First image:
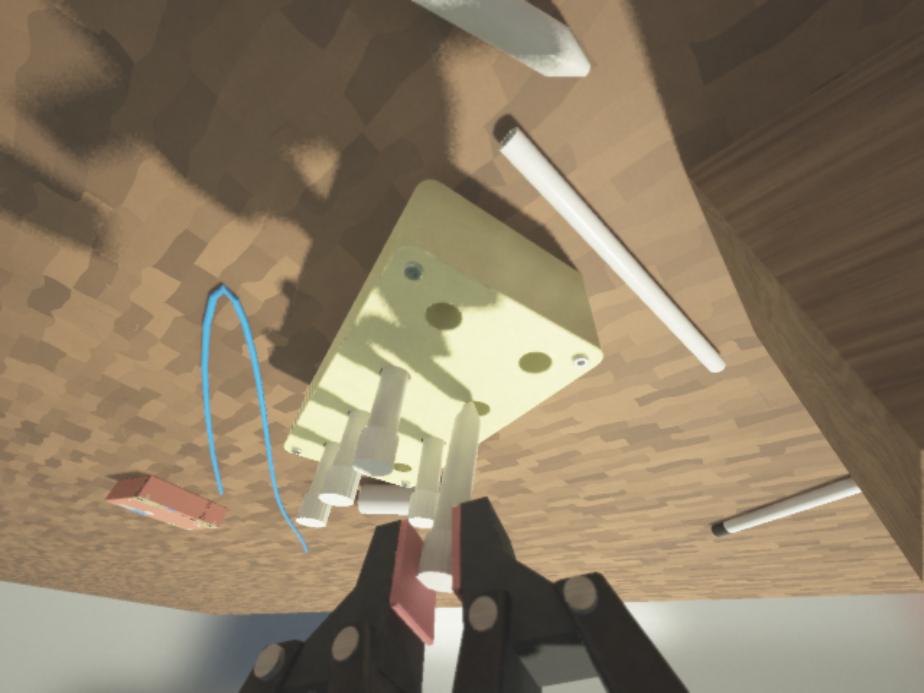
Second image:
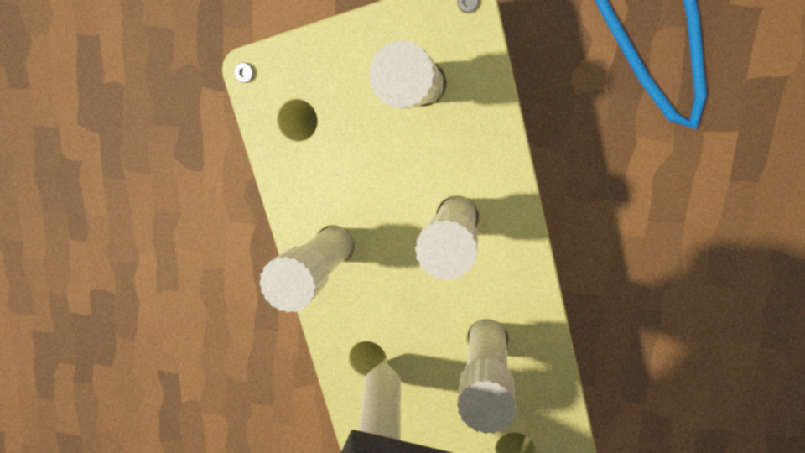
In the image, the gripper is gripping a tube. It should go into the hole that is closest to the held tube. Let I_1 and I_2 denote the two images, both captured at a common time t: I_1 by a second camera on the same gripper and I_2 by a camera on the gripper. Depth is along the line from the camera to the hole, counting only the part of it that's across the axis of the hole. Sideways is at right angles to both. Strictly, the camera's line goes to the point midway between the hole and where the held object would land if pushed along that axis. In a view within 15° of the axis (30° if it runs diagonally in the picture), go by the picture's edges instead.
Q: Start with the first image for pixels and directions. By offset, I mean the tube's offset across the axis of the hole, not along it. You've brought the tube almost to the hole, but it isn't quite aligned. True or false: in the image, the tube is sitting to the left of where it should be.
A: True
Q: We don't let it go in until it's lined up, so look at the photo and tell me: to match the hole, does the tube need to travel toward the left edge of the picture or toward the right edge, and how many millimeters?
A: Toward the right edge, 1.8 mm
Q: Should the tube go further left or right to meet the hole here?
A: right
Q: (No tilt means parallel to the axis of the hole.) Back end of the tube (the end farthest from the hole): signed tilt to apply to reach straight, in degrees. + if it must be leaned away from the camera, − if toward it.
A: 9°
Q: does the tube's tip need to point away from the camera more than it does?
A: no
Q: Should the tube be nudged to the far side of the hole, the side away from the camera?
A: Yes
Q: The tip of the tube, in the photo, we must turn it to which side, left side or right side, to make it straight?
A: left
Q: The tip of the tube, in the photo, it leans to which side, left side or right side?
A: right
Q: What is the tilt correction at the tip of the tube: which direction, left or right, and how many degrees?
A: Left, 4°
